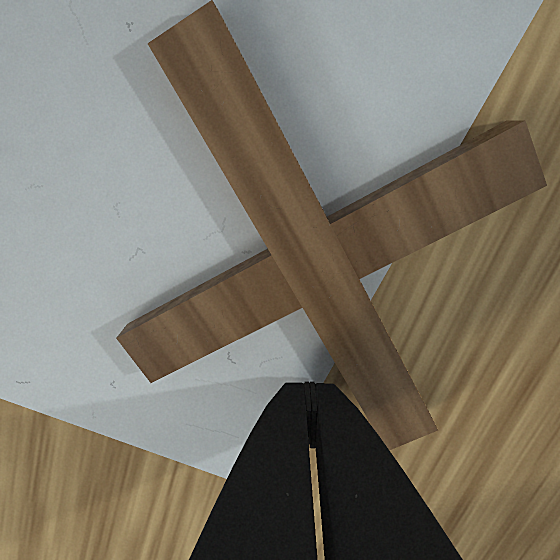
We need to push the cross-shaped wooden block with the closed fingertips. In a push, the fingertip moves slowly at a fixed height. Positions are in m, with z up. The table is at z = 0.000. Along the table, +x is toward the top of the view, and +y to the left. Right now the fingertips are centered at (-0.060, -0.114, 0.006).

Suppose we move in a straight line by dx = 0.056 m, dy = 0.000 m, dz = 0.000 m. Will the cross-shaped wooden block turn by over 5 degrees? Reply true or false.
false

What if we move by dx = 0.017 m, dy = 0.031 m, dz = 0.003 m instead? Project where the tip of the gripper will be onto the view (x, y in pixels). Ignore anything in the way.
(218, 361)

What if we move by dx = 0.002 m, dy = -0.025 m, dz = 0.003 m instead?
(381, 400)

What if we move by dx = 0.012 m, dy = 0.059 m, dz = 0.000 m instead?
(139, 368)

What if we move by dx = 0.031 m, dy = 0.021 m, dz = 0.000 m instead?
(247, 321)
